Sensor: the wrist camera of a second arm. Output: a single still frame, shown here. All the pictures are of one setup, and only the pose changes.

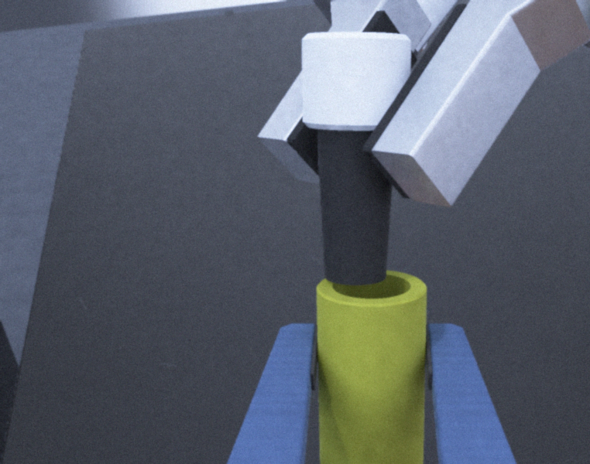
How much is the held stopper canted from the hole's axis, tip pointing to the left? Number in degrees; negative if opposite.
1
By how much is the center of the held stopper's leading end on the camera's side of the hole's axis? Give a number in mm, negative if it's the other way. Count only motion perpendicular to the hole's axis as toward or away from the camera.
-3.2
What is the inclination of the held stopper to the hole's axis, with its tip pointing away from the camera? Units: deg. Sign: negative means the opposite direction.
-2
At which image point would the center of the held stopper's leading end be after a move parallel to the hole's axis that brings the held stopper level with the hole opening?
x=355, y=280

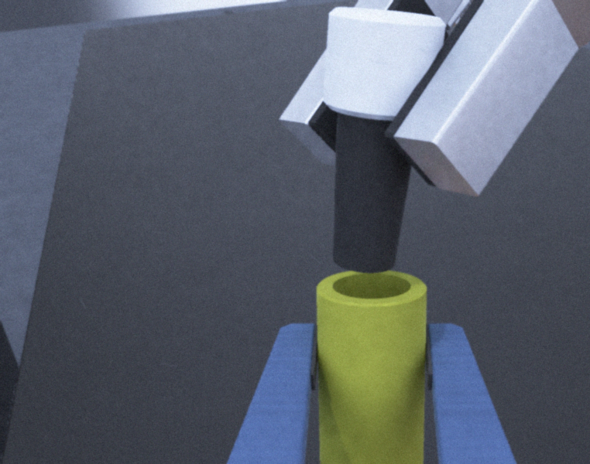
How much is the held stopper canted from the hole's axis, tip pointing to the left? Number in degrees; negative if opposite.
5
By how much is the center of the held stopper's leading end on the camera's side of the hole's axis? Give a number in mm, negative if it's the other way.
-1.1
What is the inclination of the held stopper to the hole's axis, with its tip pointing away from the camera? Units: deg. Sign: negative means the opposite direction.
5
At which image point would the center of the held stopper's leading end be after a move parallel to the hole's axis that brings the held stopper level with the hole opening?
x=364, y=283

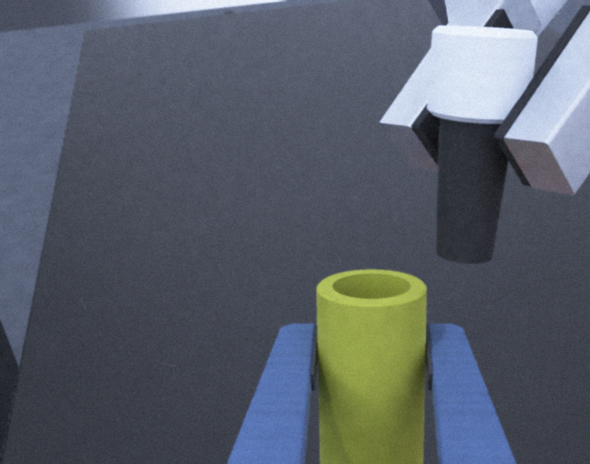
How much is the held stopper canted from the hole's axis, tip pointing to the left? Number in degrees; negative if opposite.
3
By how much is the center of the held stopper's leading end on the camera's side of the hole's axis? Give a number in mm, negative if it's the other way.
-16.0
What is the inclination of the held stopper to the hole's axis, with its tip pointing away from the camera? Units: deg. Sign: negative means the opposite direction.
3
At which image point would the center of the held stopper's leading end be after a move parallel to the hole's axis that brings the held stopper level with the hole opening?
x=463, y=263

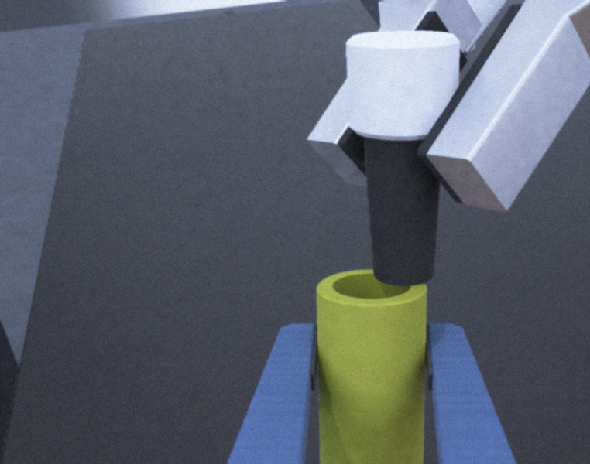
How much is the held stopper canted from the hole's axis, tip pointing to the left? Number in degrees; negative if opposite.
-1
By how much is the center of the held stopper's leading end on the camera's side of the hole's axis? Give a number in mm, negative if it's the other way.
-5.3
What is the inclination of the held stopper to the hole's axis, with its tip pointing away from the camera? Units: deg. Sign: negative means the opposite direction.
6
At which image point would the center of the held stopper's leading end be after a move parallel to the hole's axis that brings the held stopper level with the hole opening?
x=403, y=277

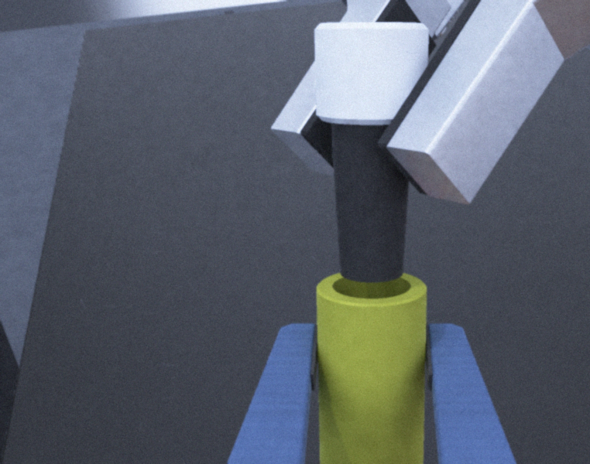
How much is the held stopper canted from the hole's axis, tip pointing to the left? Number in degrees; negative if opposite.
0
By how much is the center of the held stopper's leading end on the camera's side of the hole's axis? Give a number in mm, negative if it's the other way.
0.0
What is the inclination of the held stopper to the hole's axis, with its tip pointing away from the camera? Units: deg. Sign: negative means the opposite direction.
0
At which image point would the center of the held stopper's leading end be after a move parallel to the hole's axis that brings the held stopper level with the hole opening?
x=371, y=285

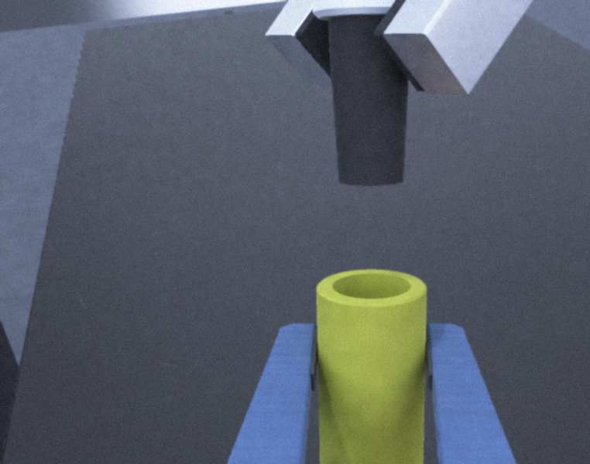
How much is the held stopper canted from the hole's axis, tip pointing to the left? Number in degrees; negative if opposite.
-1
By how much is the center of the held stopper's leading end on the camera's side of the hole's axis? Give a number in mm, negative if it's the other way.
-0.2
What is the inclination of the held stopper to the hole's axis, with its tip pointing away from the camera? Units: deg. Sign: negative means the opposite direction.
-3
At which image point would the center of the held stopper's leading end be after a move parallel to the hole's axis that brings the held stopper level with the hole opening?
x=371, y=285

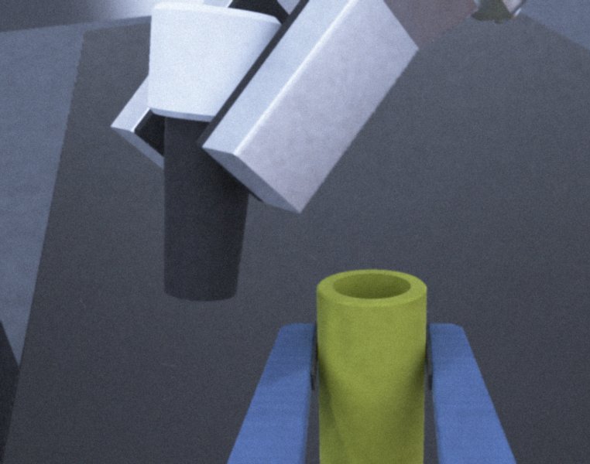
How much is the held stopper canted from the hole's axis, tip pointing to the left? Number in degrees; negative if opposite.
6
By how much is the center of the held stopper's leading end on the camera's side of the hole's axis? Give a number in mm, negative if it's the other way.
12.4
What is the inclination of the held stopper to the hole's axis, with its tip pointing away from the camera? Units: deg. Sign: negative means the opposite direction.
-3
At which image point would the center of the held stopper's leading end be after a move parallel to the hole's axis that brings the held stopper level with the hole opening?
x=202, y=315

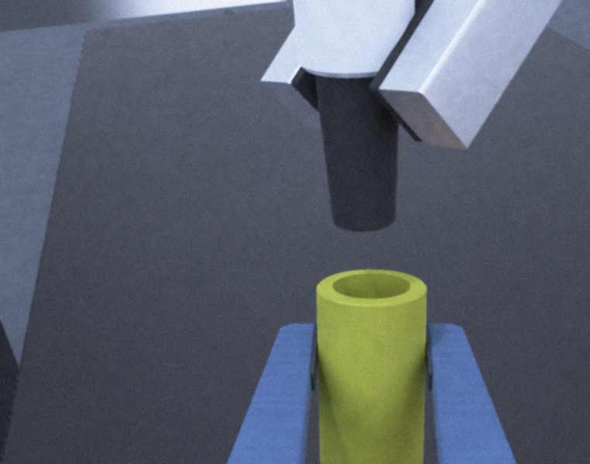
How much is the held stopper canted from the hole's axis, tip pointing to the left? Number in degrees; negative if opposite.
-2
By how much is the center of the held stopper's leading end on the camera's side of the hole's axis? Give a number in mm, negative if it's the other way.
-1.5
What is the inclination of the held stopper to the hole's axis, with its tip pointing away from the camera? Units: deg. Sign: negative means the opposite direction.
12
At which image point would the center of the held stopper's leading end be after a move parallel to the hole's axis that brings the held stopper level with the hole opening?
x=364, y=283
